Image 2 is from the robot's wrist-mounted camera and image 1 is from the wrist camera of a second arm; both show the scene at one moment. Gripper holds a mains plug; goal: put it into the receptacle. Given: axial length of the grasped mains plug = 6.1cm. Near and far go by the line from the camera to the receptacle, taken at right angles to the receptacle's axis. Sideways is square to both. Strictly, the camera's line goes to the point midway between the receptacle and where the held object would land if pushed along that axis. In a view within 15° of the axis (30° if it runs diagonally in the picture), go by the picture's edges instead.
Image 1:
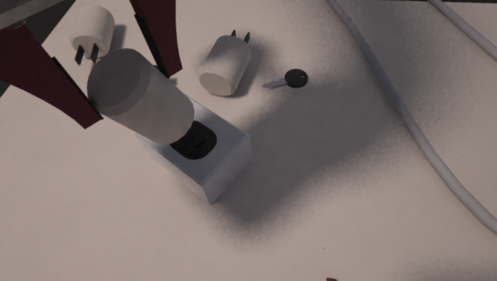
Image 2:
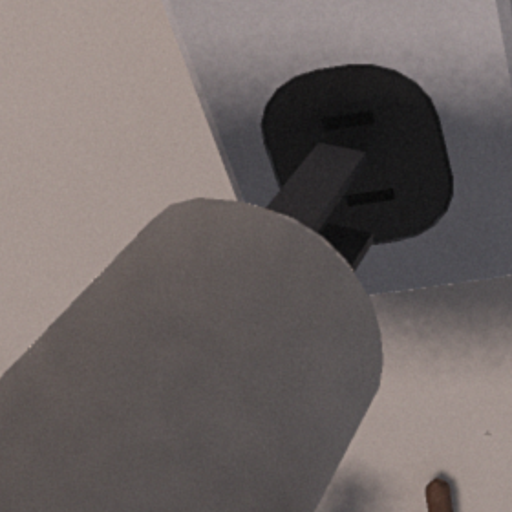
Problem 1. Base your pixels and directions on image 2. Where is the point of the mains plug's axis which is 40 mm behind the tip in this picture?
[154, 463]

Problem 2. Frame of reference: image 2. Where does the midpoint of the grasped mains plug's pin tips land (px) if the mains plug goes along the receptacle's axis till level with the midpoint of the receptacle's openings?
[355, 152]

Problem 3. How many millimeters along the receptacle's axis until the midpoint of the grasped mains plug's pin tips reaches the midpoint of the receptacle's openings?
8 mm

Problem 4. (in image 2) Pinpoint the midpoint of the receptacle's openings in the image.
[359, 160]

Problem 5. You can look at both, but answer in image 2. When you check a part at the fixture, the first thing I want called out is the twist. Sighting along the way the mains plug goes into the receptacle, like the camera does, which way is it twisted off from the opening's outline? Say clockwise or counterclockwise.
clockwise

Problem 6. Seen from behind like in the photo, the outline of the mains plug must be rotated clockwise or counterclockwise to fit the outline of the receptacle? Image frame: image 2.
counterclockwise

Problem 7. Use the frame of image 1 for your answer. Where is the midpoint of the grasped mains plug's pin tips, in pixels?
[187, 130]

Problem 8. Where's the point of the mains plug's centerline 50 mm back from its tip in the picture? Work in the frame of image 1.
[131, 90]

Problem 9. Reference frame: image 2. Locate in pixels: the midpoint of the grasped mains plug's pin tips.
[348, 191]

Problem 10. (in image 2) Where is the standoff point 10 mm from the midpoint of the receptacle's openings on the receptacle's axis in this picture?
[351, 207]

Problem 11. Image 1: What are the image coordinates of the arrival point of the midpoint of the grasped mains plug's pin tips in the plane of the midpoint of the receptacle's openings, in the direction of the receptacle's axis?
[190, 138]

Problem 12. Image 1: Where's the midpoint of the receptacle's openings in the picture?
[192, 139]

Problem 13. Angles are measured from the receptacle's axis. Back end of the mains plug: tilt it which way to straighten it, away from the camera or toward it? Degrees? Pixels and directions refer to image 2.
Toward the camera, 5°

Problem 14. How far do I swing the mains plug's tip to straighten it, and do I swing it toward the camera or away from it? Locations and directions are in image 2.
5°, away from the camera

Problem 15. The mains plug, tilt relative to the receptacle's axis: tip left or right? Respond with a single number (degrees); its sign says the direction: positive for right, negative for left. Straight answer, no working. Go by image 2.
19

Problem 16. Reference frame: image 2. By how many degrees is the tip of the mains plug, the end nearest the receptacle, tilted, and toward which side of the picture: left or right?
19° to the right

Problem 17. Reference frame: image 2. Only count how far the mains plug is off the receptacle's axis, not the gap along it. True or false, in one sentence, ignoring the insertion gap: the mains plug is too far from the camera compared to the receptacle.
False, it is not too far from the camera.

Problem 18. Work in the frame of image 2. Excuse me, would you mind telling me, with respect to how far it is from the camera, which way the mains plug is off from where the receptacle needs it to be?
Too near the camera

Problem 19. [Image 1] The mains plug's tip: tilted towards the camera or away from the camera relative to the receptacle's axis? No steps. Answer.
away

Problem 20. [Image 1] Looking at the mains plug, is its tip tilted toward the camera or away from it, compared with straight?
away

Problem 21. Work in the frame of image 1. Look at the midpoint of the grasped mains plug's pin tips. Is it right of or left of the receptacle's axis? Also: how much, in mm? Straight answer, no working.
left, 1 mm

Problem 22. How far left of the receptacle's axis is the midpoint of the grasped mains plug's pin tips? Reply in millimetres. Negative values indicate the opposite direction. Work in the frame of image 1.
1
